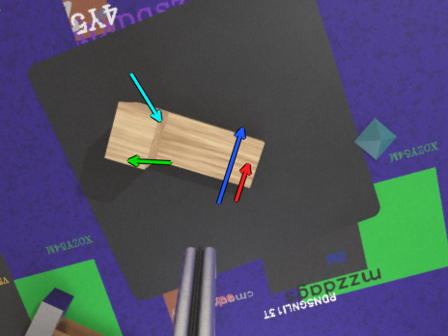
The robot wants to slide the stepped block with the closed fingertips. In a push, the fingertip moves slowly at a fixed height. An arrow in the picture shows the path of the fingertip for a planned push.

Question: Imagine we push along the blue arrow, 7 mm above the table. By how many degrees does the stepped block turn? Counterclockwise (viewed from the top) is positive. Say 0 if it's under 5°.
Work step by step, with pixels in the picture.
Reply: The push goes from [218, 202] to [242, 129].
In the picture, it goes mostly up.
The center of mass is at [172, 140].
The push's line passes right of the center of mass.
Pushing up, right of the center of mass, turns it counterclockwise.
Answer: 37
